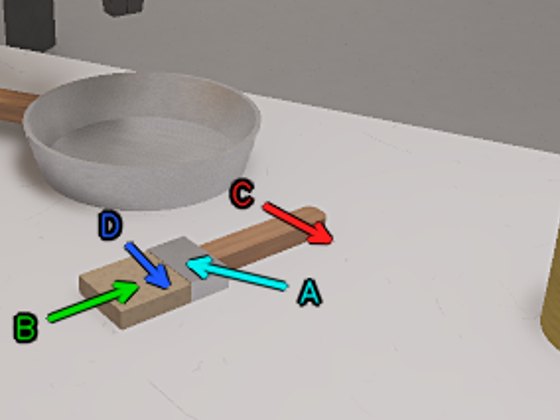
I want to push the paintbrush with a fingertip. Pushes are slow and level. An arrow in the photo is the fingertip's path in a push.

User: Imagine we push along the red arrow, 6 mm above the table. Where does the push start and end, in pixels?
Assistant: From (266, 206) to (328, 239)

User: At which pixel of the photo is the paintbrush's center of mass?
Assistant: (198, 264)

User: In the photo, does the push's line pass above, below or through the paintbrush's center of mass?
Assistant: Above it

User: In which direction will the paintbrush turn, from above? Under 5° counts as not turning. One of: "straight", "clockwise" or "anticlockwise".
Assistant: clockwise
